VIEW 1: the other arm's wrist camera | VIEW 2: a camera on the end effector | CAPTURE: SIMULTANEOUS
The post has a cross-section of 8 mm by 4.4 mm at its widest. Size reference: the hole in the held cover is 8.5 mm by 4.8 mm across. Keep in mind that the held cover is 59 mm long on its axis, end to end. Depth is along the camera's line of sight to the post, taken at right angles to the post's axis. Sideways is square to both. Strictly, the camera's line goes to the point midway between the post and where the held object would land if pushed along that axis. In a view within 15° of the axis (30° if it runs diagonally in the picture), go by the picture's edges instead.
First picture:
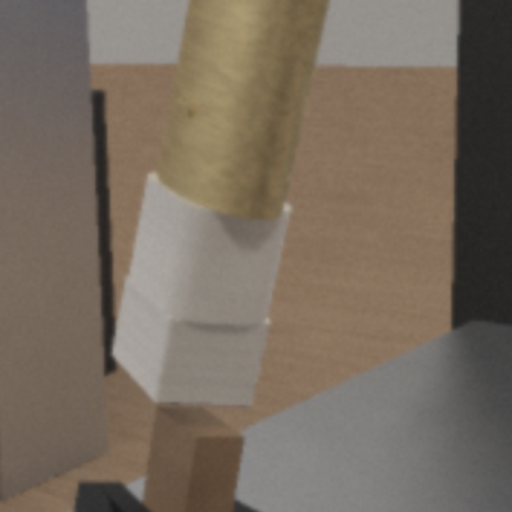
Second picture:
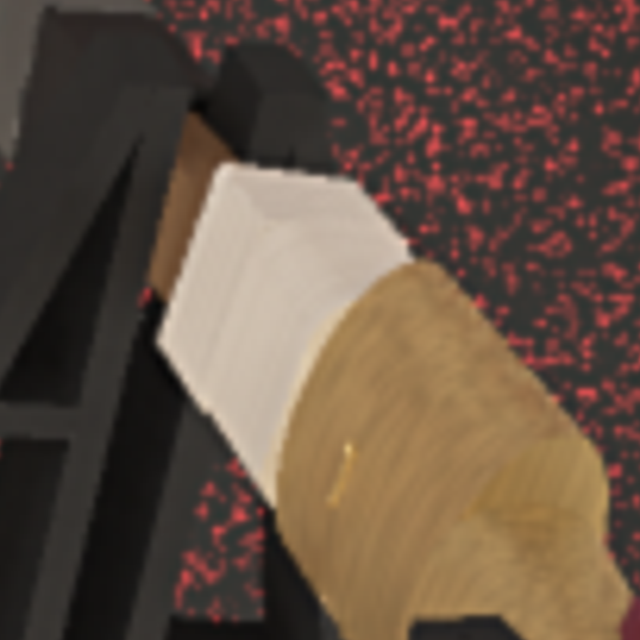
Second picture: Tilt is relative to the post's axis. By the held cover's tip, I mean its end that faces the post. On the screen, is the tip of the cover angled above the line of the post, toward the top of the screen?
Yes

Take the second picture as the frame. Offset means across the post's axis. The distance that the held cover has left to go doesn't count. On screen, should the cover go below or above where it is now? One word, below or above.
below

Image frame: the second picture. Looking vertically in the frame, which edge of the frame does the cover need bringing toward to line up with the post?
The bottom edge
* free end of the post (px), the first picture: (199, 421)
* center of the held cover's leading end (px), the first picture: (178, 381)
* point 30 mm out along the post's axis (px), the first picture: (250, 93)
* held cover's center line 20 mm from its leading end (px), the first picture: (220, 171)
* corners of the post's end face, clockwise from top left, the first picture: (156, 406), (202, 406), (245, 437), (196, 437)
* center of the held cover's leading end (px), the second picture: (255, 262)
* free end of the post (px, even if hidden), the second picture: (247, 286)
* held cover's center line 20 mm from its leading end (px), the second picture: (378, 431)
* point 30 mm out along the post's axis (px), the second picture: (438, 515)
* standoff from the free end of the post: 3.0 mm
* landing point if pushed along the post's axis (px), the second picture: (238, 243)
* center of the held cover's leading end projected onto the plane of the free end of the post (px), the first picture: (173, 411)

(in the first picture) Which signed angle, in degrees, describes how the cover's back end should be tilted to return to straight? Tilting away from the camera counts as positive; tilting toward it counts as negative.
+3°

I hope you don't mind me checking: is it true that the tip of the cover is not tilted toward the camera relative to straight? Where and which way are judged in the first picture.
Yes
